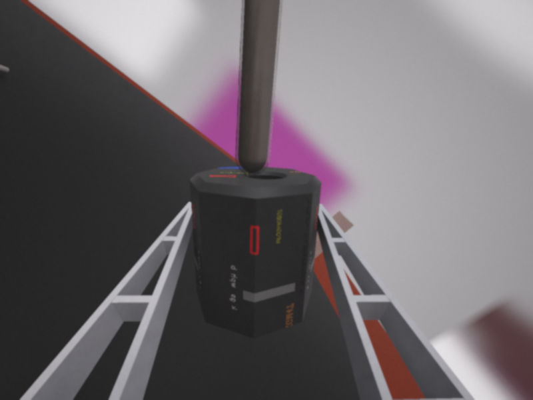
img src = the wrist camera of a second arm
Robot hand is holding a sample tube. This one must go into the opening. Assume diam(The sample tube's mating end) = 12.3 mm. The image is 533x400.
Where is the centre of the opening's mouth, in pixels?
(265, 175)
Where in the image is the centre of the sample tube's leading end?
(251, 174)
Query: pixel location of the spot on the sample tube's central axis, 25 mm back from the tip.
(256, 100)
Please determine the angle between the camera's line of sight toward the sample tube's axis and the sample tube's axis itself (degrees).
78 degrees
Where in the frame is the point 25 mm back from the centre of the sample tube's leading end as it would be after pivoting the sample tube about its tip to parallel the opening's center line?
(252, 100)
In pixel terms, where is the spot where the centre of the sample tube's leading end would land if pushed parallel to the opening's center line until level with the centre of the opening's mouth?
(251, 175)
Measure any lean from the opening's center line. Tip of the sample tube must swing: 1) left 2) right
2
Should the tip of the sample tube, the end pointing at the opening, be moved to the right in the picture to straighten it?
Yes
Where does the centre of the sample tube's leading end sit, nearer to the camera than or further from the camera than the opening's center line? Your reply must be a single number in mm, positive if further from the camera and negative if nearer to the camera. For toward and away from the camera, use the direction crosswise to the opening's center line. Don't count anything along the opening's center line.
-0.9
